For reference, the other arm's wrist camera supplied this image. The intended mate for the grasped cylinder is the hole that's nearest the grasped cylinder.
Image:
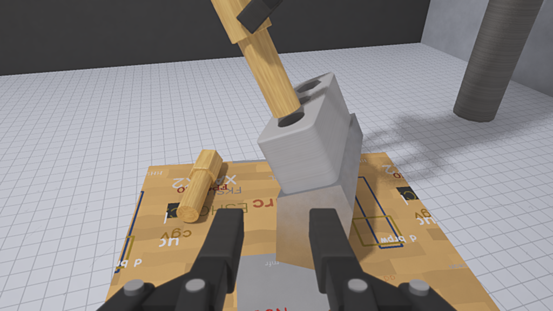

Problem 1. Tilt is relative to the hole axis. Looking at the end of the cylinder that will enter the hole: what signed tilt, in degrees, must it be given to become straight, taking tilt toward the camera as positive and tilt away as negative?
-2.5°

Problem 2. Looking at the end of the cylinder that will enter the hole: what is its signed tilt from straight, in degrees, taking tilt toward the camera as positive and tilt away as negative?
2.5°

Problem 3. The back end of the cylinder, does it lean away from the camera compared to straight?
Yes
